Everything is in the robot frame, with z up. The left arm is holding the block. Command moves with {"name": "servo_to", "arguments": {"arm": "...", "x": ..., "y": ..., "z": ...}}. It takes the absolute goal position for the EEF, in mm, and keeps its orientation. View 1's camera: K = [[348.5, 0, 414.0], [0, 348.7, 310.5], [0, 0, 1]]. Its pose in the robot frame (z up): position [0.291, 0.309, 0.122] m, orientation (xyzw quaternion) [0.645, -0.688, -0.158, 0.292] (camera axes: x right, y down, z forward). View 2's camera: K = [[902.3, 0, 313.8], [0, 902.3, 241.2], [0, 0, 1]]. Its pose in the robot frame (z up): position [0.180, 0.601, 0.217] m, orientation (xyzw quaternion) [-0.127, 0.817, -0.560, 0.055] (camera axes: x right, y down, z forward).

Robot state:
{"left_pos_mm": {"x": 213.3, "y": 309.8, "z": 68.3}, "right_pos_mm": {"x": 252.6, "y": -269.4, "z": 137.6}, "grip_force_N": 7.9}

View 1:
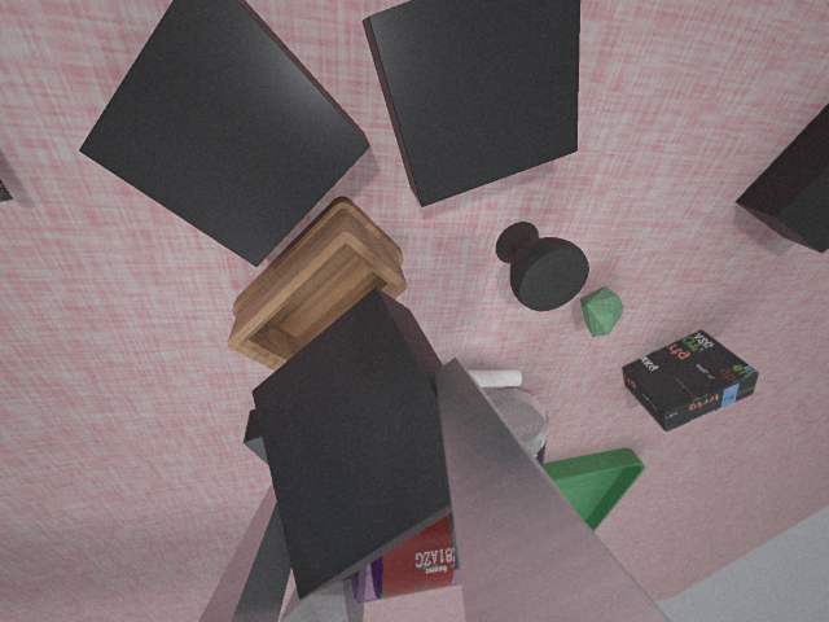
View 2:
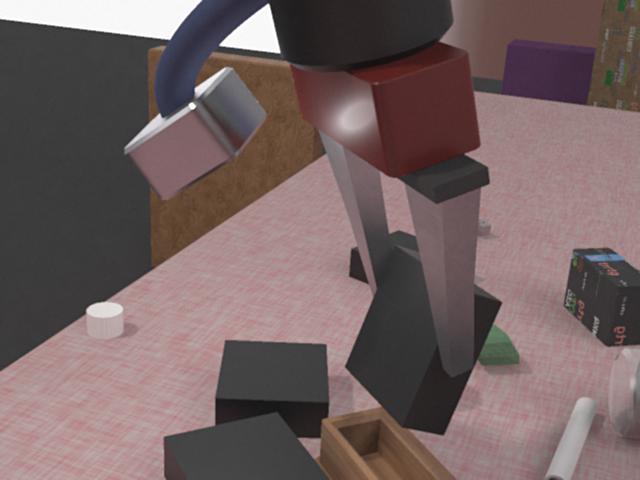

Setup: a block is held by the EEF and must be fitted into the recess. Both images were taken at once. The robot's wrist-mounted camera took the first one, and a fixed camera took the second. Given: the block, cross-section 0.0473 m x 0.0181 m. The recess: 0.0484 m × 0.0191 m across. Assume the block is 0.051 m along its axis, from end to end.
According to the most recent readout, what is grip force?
7.9 N
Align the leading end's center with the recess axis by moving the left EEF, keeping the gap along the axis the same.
{"name": "servo_to", "arguments": {"arm": "left", "x": 211.3, "y": 314.8, "z": 68.3}}
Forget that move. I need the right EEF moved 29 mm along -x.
{"name": "servo_to", "arguments": {"arm": "right", "x": 223.6, "y": -269.4, "z": 137.6}}
